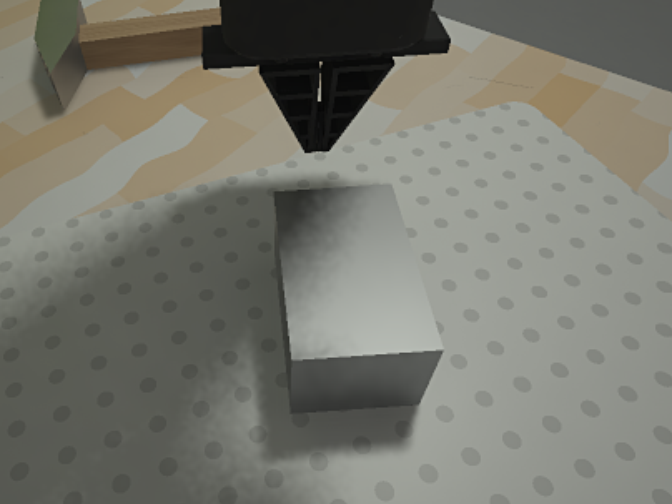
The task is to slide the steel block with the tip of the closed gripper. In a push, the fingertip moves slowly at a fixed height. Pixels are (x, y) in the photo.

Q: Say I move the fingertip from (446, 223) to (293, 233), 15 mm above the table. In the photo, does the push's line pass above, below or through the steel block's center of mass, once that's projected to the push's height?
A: Above it

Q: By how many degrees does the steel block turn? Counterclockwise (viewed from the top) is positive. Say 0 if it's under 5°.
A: 51
